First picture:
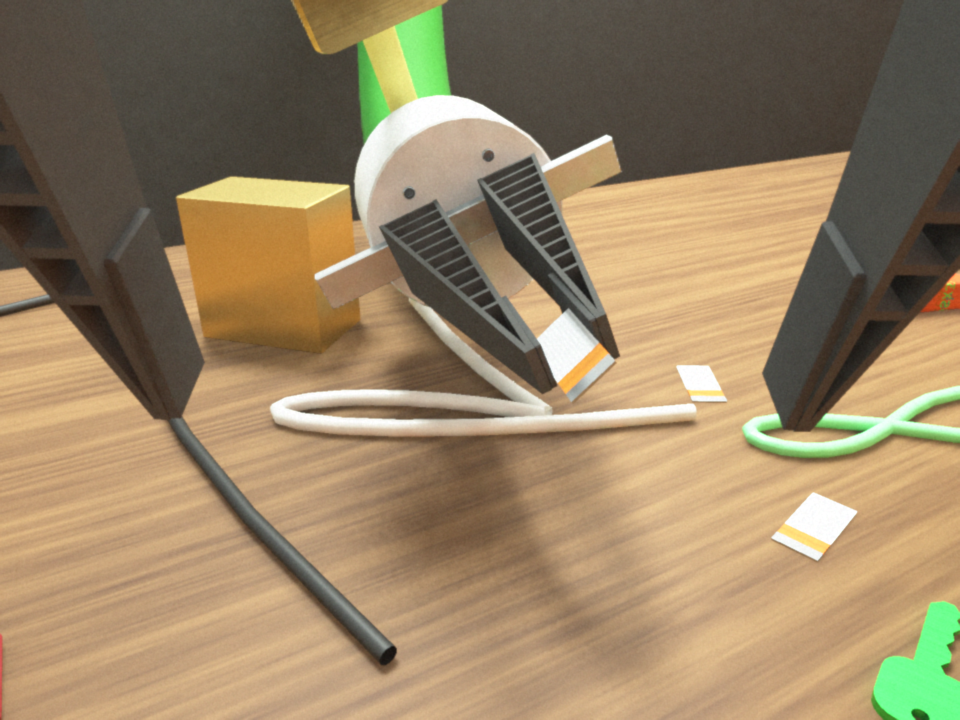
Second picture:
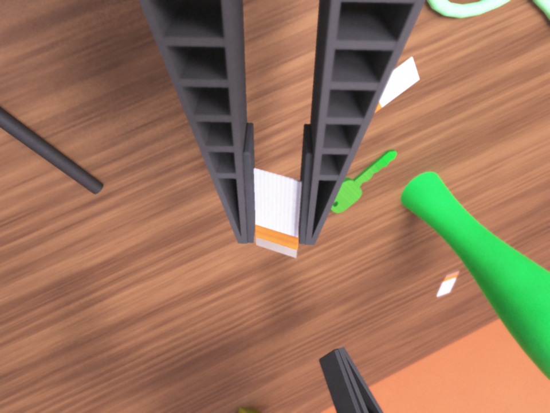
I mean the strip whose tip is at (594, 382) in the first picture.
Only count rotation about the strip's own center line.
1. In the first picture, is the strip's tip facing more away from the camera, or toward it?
toward
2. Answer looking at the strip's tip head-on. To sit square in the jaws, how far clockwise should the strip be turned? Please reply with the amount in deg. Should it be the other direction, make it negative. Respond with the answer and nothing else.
+22
